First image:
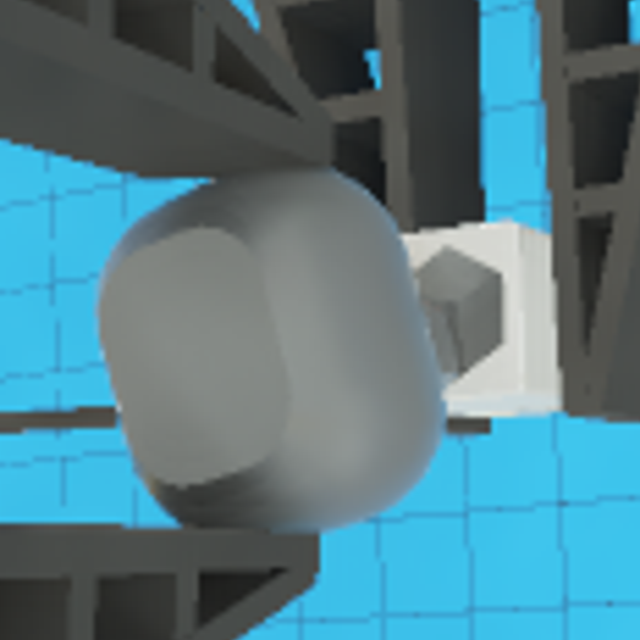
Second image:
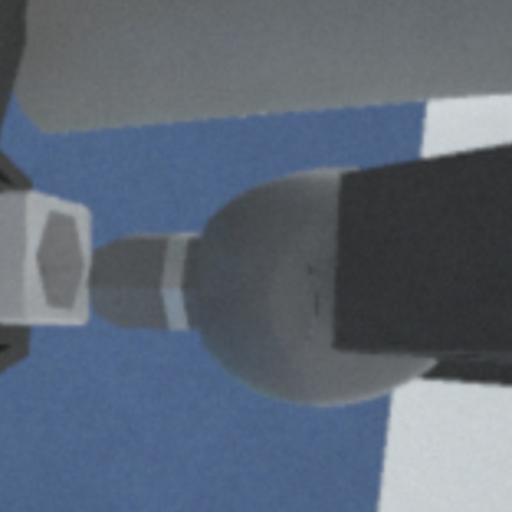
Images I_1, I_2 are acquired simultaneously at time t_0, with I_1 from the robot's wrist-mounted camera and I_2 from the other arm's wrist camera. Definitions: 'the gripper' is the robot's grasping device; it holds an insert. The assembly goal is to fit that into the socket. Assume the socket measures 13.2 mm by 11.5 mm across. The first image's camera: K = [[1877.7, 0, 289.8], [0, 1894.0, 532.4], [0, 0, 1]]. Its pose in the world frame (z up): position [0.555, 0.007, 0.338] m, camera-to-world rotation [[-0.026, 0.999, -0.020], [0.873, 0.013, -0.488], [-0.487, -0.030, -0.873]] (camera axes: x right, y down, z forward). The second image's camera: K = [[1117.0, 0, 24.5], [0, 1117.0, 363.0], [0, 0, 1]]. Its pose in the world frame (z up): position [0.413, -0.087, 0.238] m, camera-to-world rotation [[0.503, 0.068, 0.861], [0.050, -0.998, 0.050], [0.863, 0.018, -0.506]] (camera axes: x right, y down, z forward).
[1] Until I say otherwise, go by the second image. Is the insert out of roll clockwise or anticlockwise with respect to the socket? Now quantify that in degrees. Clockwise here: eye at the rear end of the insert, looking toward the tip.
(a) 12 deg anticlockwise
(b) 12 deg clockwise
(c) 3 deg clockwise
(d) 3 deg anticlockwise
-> a
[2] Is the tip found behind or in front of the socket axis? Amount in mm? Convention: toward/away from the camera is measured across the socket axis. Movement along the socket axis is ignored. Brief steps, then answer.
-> The second image: tip at (99, 279), socket at (61, 260)
The first image: tip at (418, 357), socket at (449, 314)
Let g be the gap along the axis, d the offset away from the second image's camera, and s the offset downward in the second image
s ≈ 2.4 mm
In the second image it looks 4.6 mm out along the axis: 0.89 g + 0.45 d = 4.6
In the first image it looks 4.6 mm across the axis (down is positive): 0.92 d + 0.4 s = 4.6
Solving: g = 3.2 mm, d = 4.0 mm
=> 4.0 mm behind
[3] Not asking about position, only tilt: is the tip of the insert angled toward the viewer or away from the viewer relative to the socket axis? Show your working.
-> If it were straight, the insert would be seen about 65° from end-on
It's seen about 70° from end-on
Its rear end leans 70 - 65 = 5° away from the viewer, so its tip points toward the viewer
=> Toward
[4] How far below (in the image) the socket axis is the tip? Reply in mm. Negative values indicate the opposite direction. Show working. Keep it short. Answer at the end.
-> Tip at (99, 279), socket at (61, 260)
Gap along the axis ≈ 3.1 mm
Pushed straight in, it lands at (76, 280)
Its miss has a component of 19.6 px toward the bottom of the picture
Scale that way ≈ 8.24 px/mm
Offset = 19.6 / 8.24 = 2.4 mm
=> +2.4
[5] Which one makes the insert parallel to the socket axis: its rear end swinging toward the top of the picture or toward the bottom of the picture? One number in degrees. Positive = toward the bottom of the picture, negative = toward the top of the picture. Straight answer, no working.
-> -2
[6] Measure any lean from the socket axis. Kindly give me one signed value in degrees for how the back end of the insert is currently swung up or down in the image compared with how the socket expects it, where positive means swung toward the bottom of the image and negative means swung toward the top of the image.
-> +2°
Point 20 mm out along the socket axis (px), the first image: (353, 290)
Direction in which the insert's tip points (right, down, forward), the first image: [0.50, -0.08, 0.86]
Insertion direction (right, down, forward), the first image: [0.49, 0.00, 0.87]
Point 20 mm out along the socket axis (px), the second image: (221, 256)
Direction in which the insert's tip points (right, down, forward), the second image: [-0.91, -0.04, 0.41]
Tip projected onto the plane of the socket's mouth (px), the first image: (432, 360)
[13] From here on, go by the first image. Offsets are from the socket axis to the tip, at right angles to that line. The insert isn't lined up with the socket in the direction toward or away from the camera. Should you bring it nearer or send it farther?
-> Nearer
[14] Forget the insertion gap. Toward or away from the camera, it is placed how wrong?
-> Too far away from the camera
